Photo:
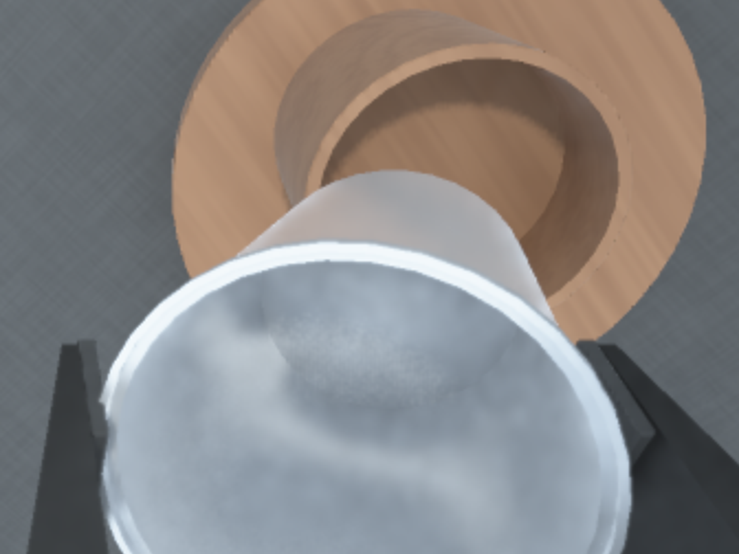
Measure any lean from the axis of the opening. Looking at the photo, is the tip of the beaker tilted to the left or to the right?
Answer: To the right.

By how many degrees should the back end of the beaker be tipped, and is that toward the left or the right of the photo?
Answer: 14°, toward the right.

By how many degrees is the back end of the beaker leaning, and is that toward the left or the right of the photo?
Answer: 14°, toward the left.

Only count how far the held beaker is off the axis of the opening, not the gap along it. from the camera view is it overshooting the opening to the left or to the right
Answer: to the left

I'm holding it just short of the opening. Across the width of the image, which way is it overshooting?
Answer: To the left.

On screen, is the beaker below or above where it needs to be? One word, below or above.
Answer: below

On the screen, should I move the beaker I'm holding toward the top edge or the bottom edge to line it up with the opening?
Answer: top

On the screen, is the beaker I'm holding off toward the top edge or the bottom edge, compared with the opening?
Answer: bottom
